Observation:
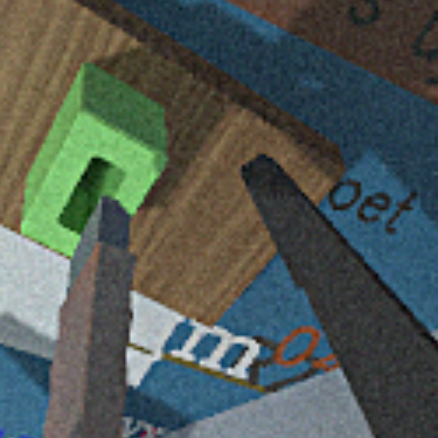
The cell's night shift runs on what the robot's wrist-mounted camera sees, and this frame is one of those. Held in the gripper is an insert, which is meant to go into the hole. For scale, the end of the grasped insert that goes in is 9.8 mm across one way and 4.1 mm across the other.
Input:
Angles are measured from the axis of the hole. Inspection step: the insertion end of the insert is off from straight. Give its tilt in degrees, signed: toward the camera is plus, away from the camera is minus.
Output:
9.5°
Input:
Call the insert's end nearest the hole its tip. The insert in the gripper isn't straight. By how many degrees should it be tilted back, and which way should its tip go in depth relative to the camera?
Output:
9.5°, tip away from the camera
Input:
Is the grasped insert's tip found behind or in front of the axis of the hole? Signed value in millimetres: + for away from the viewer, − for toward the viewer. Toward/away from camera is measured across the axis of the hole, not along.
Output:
-4.5
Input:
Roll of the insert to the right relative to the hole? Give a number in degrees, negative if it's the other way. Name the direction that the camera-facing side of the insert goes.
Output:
-5.0
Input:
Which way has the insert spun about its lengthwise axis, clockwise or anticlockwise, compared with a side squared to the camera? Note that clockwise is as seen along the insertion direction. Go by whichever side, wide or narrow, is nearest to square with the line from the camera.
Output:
clockwise
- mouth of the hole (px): (90, 198)
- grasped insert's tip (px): (102, 213)
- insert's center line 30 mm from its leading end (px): (83, 409)
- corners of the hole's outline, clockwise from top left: (93, 153), (128, 172), (87, 239), (55, 223)
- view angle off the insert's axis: 41.0°
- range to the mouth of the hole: 11.9 cm
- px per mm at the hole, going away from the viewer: 7.0
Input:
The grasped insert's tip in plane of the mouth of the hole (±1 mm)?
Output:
no
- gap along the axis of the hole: 11.0 mm
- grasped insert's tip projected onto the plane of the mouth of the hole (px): (103, 166)
